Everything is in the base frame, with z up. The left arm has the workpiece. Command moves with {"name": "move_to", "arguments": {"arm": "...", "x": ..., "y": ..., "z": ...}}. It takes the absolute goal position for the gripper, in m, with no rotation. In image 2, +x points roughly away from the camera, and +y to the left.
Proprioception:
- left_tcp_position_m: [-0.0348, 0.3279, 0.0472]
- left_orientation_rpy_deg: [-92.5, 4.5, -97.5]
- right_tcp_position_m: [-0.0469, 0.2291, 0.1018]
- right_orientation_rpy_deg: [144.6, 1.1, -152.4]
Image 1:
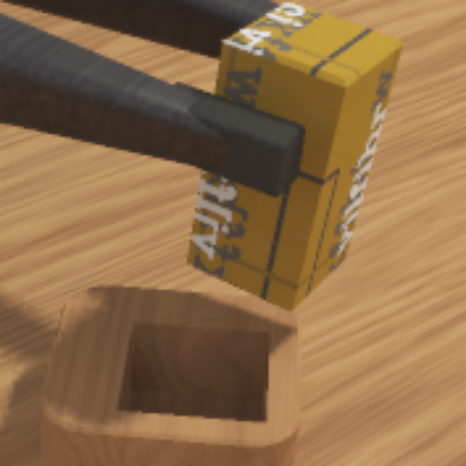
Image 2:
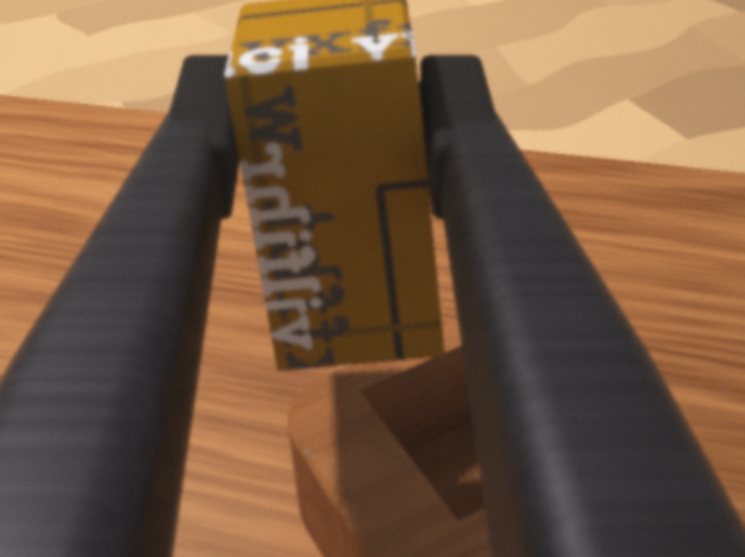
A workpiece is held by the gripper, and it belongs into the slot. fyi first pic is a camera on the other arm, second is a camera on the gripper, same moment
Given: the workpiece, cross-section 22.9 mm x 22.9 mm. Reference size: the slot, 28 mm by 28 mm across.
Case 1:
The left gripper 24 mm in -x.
{"name": "move_to", "arguments": {"arm": "left", "x": -0.0588, "y": 0.3279, "z": 0.0472}}
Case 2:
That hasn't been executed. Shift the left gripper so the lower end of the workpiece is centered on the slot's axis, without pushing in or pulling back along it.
{"name": "move_to", "arguments": {"arm": "left", "x": -0.0412, "y": 0.3110, "z": 0.0472}}
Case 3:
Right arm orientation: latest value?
[144.6, 1.1, -152.4]
